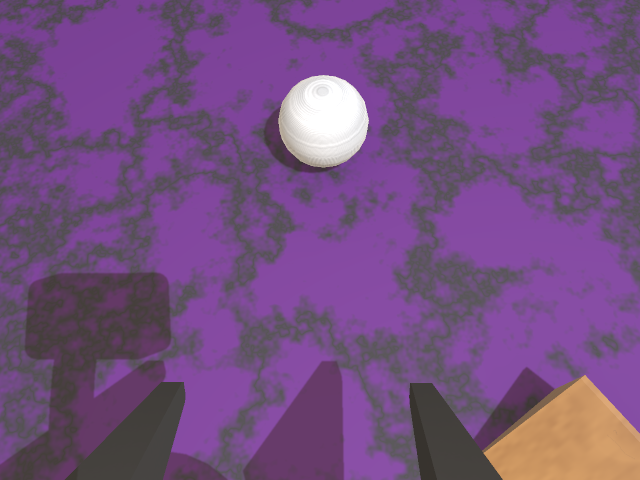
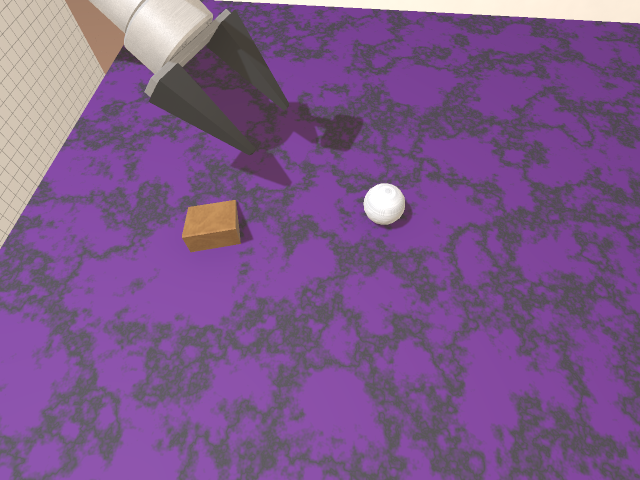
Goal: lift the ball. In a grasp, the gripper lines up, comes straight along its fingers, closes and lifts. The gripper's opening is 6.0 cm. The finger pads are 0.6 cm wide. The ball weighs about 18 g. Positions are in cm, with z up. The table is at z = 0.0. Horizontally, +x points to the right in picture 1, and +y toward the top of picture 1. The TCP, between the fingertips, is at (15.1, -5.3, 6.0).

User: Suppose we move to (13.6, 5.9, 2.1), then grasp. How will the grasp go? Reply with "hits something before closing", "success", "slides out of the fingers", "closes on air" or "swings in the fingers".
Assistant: hits something before closing

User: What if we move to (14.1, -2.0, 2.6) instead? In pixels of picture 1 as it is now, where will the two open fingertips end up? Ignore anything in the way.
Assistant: (191, 309) and (361, 309)

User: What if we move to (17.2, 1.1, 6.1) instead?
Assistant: (273, 183) and (464, 182)

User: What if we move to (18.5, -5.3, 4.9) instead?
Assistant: (314, 395) and (527, 396)

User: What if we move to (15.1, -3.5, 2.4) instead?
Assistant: (217, 353) and (392, 354)

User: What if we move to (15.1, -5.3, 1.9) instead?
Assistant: (216, 410) and (394, 411)

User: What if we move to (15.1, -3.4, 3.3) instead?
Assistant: (211, 344) and (394, 344)

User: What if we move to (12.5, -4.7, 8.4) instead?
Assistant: (50, 347) and (309, 348)
